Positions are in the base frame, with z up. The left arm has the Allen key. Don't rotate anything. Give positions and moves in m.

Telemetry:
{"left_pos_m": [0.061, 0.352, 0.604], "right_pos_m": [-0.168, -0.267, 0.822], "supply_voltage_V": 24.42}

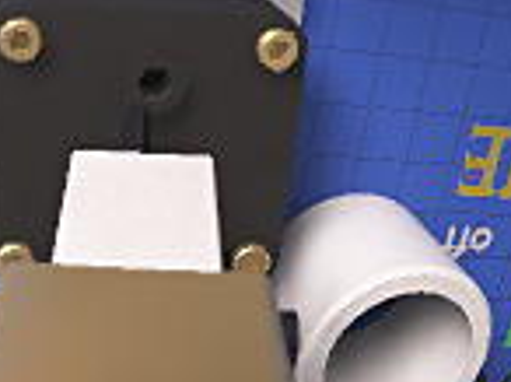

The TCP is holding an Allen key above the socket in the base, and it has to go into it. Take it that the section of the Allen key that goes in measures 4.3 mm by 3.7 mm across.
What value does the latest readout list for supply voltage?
24.42 V
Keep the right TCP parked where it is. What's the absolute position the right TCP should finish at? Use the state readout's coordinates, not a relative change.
[-0.168, -0.267, 0.822]
